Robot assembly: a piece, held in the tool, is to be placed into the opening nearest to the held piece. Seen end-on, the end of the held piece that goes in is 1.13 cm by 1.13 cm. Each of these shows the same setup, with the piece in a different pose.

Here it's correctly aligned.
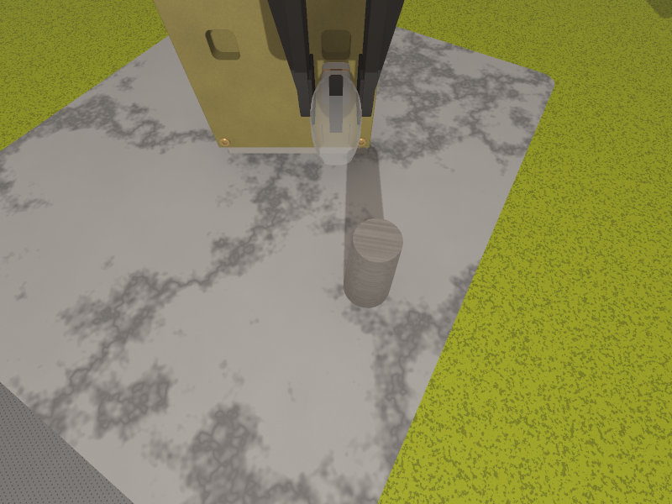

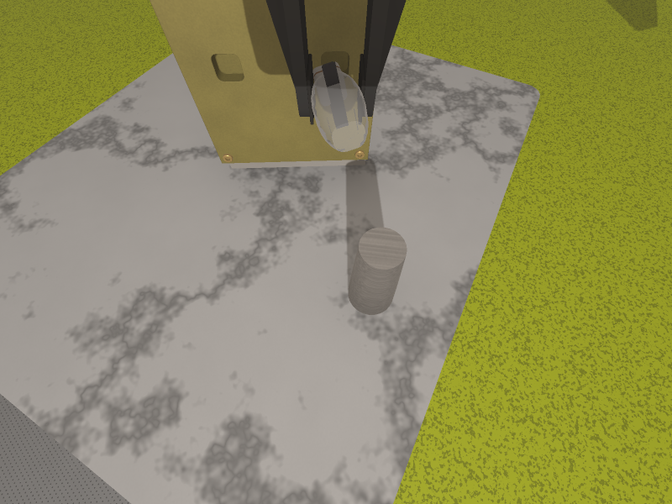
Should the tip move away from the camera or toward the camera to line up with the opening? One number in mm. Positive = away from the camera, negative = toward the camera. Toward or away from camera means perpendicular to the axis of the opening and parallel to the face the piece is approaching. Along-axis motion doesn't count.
6.4

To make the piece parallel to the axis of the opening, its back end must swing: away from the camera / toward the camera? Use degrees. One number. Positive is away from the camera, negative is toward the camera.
8

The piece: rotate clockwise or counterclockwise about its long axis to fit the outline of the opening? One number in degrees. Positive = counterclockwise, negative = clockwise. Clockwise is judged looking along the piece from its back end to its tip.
-12

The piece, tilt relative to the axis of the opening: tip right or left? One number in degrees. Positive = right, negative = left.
-9

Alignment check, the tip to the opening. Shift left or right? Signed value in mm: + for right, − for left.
3.6
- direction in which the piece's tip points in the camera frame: [-0.18, -0.79, 0.59]

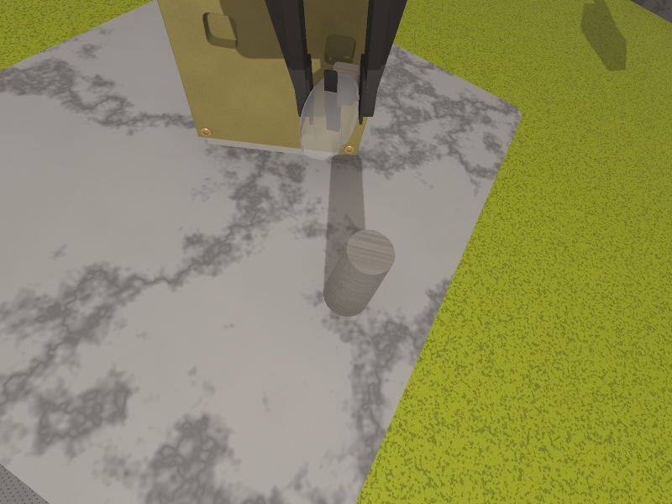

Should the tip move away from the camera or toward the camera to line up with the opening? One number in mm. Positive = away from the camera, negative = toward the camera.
-0.7

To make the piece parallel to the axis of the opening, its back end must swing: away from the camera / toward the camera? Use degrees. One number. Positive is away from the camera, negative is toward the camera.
3

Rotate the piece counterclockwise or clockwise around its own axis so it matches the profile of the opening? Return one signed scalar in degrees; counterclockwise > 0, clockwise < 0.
-9

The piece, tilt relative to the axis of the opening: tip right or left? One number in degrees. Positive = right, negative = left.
15

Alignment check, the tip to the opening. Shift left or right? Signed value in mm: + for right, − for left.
-3.0
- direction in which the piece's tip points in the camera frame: [0.27, -0.84, 0.48]

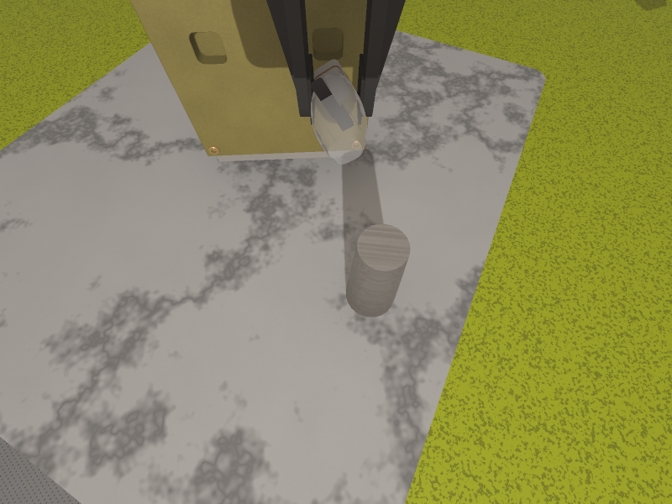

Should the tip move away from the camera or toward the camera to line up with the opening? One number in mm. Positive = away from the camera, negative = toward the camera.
-4.3

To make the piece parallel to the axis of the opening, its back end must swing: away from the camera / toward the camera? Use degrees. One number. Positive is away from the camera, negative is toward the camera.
1

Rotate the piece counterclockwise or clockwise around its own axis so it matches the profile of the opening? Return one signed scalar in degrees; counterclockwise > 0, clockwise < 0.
-29

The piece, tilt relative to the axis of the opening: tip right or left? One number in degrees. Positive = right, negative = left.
-4
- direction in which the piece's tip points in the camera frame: [-0.13, -0.87, 0.47]

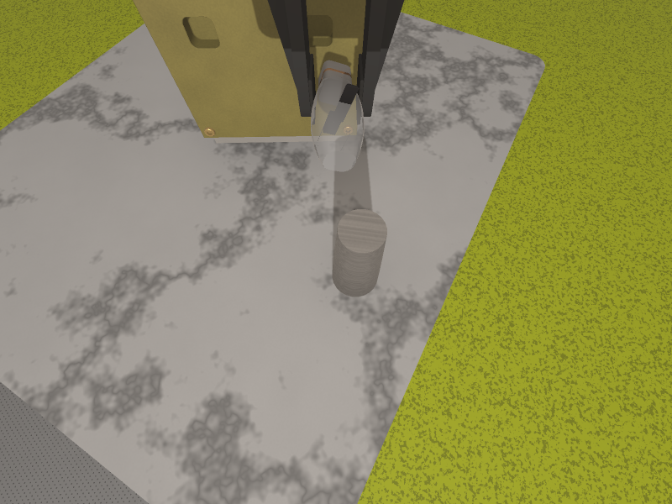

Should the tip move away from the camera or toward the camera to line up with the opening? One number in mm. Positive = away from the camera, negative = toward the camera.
-2.5

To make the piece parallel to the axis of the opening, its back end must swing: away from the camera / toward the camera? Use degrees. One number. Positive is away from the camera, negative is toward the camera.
-3

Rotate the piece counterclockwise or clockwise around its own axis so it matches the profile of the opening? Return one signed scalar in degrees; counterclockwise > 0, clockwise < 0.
19

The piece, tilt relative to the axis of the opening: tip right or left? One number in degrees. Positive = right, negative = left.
-1

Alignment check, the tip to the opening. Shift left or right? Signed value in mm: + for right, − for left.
-6.6
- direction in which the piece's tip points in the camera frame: [-0.04, -0.93, 0.37]

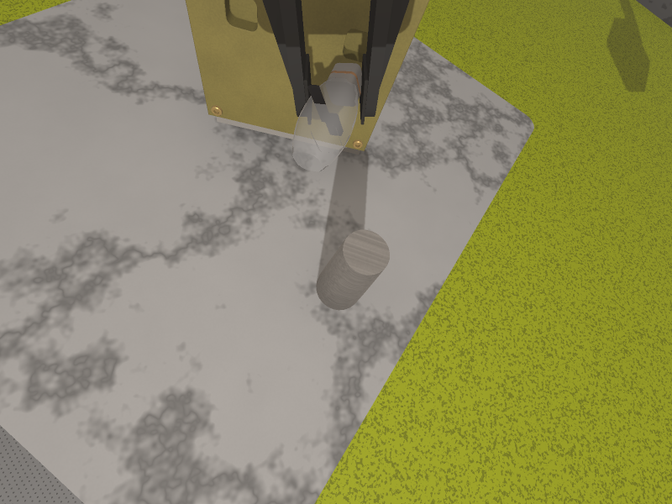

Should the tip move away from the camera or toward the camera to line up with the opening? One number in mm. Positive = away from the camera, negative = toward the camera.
0.6

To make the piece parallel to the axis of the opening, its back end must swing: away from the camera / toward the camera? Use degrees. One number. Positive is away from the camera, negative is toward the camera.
-8

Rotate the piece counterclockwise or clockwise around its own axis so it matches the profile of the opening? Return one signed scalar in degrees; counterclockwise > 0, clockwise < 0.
-27

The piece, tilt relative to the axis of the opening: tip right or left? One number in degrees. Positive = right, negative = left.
16

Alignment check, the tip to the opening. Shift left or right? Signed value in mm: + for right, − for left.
2.3
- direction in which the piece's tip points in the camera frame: [0.37, -0.89, 0.27]

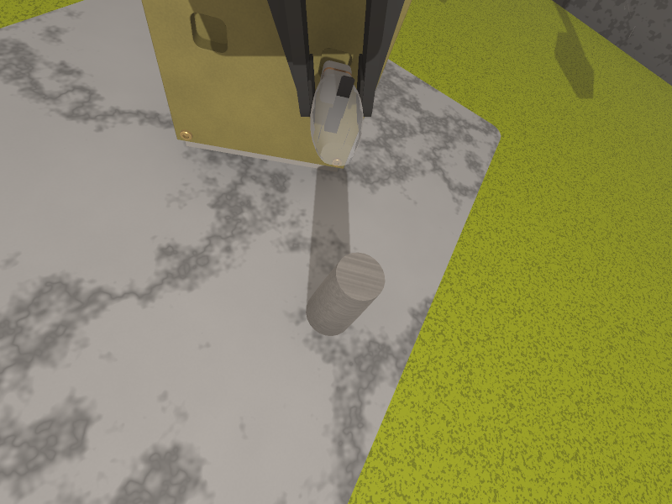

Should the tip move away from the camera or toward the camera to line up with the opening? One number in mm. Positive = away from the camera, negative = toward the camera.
0.0

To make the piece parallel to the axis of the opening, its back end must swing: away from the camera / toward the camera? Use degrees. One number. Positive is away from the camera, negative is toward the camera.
0

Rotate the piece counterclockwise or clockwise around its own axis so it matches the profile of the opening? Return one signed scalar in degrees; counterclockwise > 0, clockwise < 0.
0

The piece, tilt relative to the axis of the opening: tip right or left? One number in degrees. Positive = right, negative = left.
-1

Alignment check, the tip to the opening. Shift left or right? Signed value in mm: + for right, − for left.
-0.1
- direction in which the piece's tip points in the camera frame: [-0.02, -0.89, 0.45]

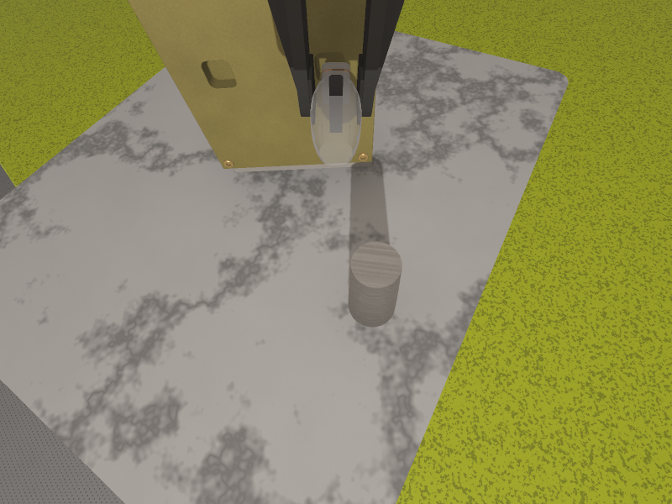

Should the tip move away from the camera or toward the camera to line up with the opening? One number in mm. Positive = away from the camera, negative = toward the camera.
3.8

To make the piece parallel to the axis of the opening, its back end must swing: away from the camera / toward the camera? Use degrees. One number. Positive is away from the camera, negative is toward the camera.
0

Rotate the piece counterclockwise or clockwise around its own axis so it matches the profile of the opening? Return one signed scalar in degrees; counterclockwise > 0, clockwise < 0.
4

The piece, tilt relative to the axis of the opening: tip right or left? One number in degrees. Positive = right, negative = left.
0

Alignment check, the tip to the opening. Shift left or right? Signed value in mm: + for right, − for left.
-2.6
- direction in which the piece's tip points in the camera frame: [0.00, -0.89, 0.45]
